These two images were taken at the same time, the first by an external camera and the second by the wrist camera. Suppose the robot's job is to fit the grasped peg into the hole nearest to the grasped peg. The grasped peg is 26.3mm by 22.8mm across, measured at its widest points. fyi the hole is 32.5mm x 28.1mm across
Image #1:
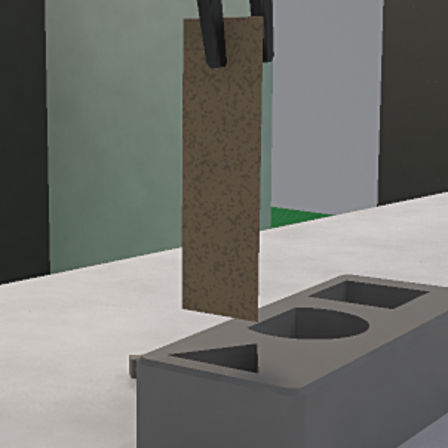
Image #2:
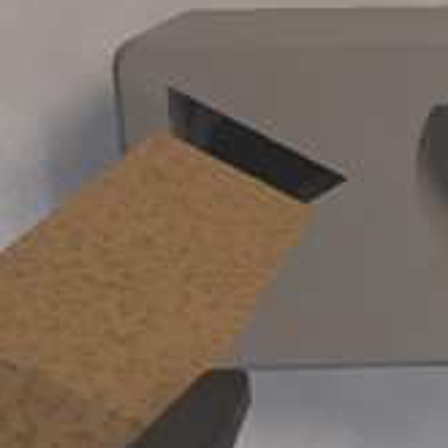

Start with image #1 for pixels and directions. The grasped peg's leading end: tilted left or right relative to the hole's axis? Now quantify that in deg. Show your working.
Leading end at (231, 310)
50 mm back along its center line: (233, 149)
If it were straight, that would be at (233, 149)
The difference has a component of 0.8 px right
At about 3.42 px/mm, that's 0.8 / 3.42 = 0.2 mm
Its rear end leans asin(0.2 / 50) = 0° that way
Answer: 0°
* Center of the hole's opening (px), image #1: (226, 356)
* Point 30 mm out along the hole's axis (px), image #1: (227, 262)
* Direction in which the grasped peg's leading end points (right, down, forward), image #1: [0.03, 0.98, 0.17]
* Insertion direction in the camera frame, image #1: [0.03, 0.98, 0.17]
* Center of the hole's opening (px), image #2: (233, 181)
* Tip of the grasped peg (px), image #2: (216, 212)
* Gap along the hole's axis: 15.0 mm
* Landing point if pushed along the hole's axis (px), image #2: (237, 189)
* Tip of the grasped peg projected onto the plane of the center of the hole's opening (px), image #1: (231, 357)
